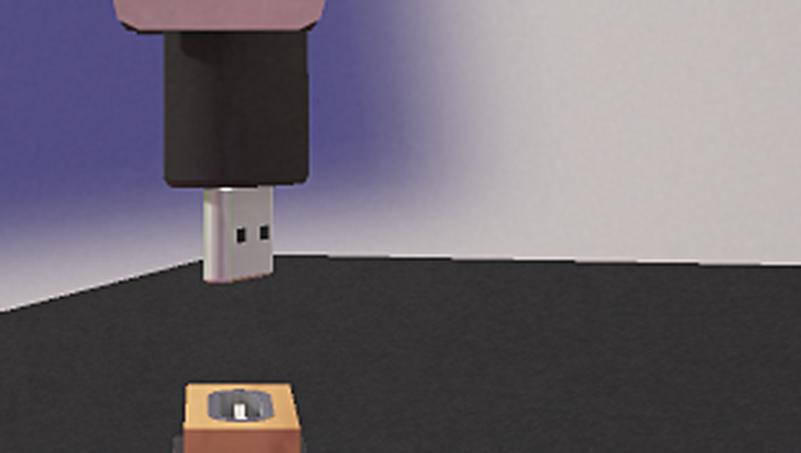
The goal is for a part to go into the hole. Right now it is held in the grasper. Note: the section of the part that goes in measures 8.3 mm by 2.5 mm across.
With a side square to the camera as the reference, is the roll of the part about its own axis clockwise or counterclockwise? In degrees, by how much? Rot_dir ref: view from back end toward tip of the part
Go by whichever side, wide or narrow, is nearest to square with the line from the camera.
29° clockwise
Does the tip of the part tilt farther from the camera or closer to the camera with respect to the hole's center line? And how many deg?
3° closer
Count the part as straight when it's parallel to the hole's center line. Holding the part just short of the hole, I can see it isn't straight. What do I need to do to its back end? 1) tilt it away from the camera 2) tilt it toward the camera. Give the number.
2
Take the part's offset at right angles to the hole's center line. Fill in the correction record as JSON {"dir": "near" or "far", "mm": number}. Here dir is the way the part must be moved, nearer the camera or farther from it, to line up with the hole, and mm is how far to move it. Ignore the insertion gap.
{"dir": "near", "mm": 1}
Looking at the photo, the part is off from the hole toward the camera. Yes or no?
No
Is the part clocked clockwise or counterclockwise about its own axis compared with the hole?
Clockwise
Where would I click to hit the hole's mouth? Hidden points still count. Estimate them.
[240, 405]
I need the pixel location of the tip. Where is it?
[238, 277]
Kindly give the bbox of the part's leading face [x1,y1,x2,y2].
[203, 272, 273, 282]
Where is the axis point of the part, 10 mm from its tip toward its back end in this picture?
[238, 145]
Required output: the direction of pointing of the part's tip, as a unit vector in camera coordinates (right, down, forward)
[0.00, 1.00, -0.07]
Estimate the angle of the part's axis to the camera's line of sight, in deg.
84
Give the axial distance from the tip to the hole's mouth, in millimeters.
9
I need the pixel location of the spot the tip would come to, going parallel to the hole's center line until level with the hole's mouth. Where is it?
[238, 401]
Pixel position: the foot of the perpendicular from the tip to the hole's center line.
[240, 280]
